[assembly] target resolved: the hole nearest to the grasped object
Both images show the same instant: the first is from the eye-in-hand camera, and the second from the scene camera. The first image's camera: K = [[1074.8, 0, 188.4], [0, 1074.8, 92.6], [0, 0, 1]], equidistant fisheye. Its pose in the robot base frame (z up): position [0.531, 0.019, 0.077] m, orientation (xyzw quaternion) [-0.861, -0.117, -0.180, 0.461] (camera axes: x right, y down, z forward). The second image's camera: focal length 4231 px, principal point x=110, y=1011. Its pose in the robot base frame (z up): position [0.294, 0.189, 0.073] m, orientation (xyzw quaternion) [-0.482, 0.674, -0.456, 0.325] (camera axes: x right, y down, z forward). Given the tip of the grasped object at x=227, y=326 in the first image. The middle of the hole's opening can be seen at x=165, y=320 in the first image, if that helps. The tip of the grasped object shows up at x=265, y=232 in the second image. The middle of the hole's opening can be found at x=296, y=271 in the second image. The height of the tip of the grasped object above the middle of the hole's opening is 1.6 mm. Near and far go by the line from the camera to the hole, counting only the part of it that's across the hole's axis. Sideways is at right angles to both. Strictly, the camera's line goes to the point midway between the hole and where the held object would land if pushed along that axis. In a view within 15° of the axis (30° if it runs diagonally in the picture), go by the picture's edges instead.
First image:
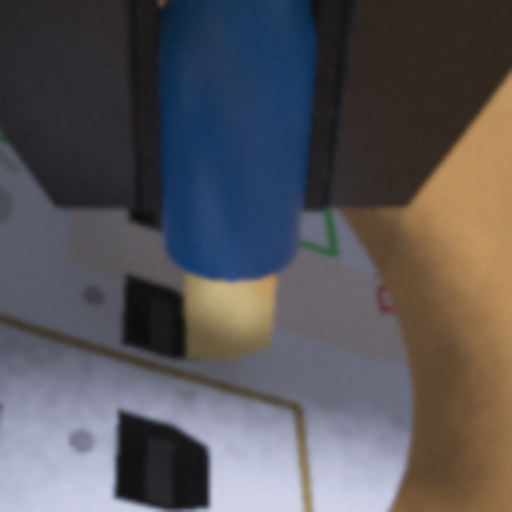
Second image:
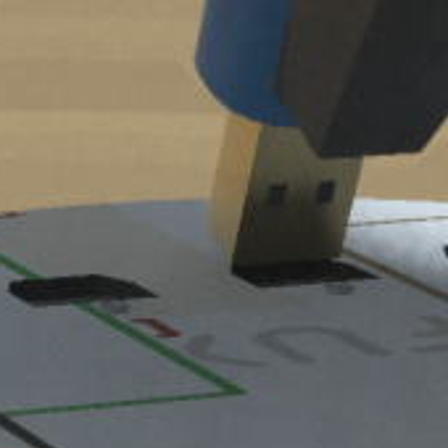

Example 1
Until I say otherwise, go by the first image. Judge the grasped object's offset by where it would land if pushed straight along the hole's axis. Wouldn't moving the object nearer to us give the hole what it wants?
Yes
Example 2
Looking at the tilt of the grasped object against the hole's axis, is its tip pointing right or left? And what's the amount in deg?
22 degrees right
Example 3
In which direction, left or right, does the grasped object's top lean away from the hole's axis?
left
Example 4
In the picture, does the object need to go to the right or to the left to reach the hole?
It needs to go to the left.
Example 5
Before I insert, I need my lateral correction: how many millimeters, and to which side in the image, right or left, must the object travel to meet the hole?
4.8 mm, left
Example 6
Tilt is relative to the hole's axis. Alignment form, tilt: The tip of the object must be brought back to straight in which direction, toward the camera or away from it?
The tip must be brought back 11° toward the camera.
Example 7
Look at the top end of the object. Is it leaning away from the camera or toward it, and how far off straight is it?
Toward the camera, 11 degrees
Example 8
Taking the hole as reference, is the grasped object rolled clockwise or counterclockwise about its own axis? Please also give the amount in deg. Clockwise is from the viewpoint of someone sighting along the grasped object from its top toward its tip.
0 degrees
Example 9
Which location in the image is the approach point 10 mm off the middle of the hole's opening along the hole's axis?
x=214, y=244
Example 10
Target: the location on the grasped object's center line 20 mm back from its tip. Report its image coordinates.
x=233, y=147
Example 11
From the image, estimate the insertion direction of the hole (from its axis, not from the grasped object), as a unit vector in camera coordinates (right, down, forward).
[-0.42, 0.75, 0.51]
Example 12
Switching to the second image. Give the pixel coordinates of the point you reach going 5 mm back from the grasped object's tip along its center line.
x=279, y=170
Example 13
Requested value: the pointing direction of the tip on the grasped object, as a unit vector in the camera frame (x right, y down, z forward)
[-0.16, 0.70, 0.70]
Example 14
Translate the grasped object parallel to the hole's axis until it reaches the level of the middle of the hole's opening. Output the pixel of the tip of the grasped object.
x=265, y=256
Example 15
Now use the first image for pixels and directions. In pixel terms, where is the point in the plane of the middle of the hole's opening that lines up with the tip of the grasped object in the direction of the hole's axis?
x=219, y=337
